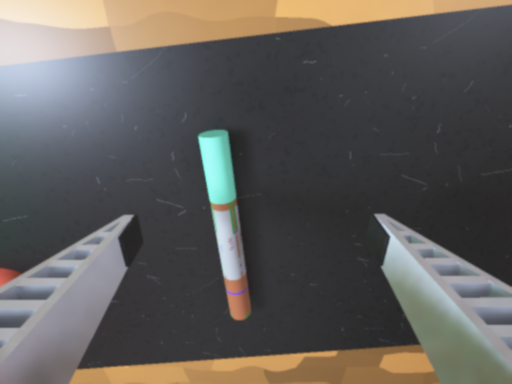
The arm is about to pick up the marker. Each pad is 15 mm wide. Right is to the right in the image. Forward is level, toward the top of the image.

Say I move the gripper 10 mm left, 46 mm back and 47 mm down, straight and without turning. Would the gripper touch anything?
No

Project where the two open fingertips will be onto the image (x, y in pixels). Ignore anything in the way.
(163, 246) and (316, 245)

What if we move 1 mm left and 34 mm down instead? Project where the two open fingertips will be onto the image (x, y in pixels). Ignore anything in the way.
(161, 195) and (344, 194)

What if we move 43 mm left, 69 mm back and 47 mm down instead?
(122, 271) and (267, 270)
